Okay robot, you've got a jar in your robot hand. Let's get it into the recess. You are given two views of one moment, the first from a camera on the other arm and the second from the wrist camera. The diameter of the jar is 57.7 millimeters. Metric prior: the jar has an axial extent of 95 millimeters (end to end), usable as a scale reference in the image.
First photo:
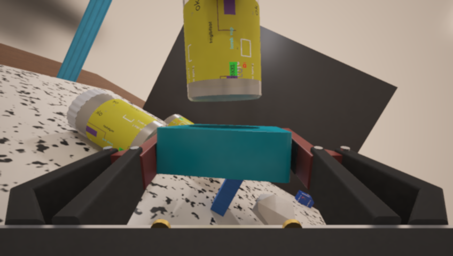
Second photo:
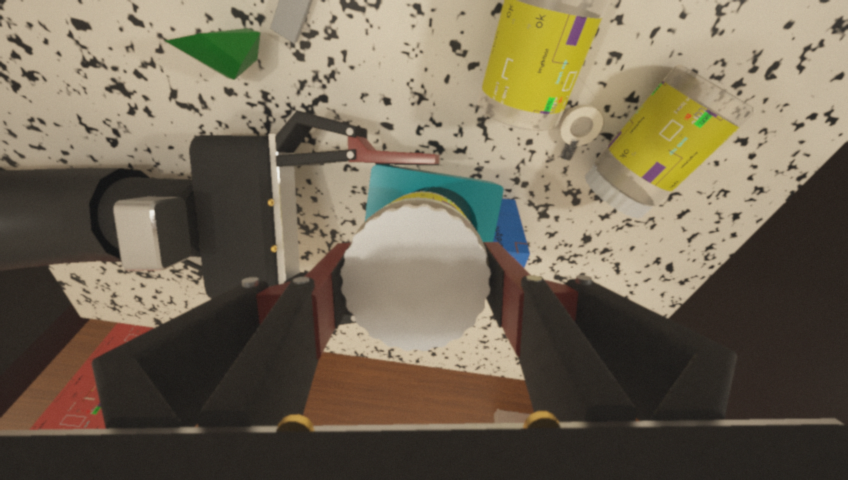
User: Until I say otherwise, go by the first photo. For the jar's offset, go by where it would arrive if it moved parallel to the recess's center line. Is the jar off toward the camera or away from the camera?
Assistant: toward the camera
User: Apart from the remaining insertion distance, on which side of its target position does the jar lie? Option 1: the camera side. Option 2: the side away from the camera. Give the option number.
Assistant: 1
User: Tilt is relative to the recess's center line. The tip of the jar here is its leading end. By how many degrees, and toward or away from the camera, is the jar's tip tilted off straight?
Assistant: 3 degrees, away from the camera.
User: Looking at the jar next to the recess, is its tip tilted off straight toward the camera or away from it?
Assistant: Its tip is tilted off away from the camera.
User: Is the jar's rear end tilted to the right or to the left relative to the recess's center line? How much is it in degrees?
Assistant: Left, 4°
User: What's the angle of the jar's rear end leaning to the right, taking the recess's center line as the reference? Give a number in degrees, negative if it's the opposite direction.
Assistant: -4
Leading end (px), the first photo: [224, 99]
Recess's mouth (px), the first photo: [224, 126]
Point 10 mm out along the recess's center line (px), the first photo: [224, 114]
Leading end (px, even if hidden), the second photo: [422, 238]
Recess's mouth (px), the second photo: [433, 231]
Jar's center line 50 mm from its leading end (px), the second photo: [419, 255]
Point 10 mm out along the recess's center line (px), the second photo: [434, 234]
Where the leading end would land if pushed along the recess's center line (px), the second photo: [422, 230]
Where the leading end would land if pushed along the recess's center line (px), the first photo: [224, 127]
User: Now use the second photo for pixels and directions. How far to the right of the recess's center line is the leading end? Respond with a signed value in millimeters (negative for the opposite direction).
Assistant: -7.5
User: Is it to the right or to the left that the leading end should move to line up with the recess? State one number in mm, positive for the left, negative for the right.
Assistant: -7.5
